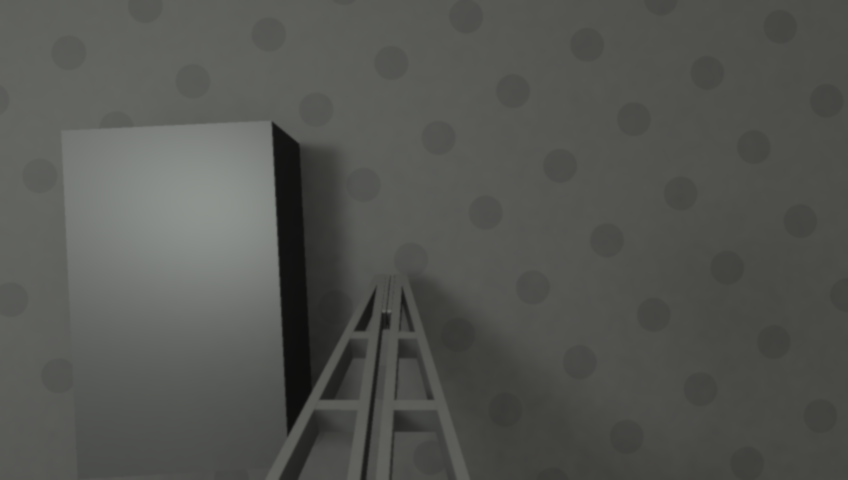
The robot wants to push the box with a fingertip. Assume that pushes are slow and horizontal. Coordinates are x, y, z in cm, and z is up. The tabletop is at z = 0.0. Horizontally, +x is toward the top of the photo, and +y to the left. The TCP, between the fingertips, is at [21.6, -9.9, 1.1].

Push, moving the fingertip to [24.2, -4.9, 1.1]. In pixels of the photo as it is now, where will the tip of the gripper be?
[249, 210]

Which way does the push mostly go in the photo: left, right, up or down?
left

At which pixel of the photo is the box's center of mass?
[200, 293]

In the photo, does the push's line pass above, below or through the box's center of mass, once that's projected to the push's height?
Above it

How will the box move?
It slides, and turns counterclockwise by about 20° (seen from above).

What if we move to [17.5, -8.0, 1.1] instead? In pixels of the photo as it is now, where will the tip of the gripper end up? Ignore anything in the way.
[335, 397]

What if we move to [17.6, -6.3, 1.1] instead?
[289, 394]

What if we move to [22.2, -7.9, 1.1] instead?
[334, 266]
